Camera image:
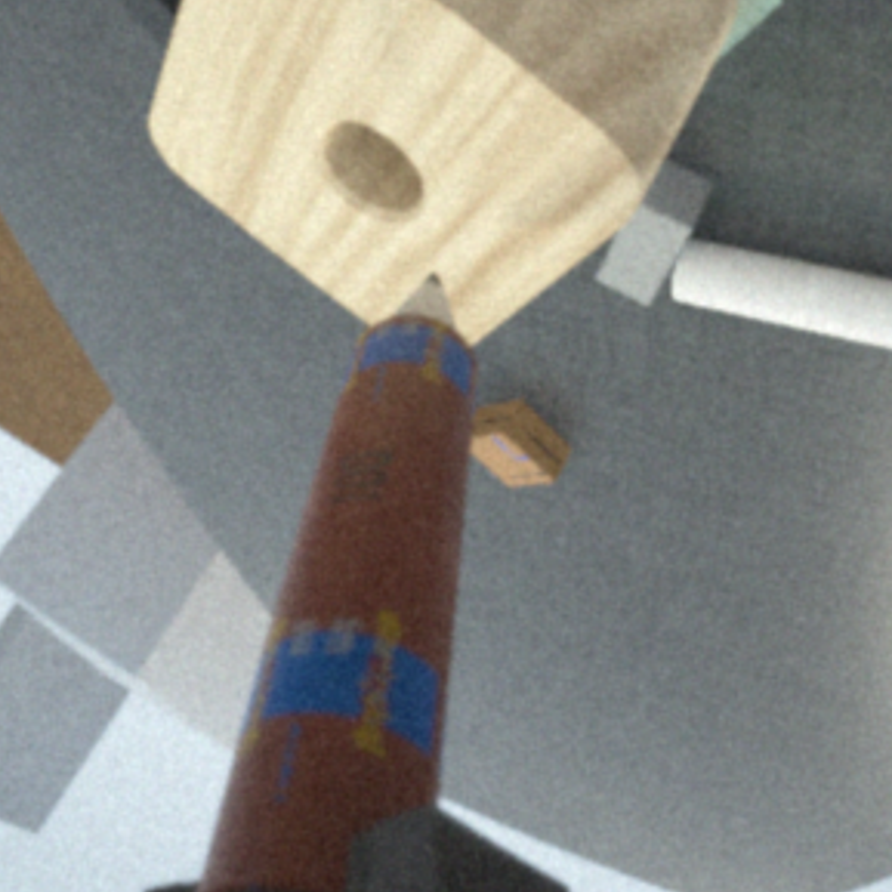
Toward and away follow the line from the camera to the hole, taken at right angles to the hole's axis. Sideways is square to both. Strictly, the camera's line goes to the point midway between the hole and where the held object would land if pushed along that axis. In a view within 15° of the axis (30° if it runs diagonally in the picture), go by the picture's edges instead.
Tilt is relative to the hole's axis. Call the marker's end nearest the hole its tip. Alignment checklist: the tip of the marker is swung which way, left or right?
left

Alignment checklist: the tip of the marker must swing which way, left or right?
right

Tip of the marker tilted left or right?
Left

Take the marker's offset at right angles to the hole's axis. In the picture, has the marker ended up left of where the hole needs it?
No

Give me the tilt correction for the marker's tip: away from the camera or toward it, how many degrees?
Toward the camera, 33°
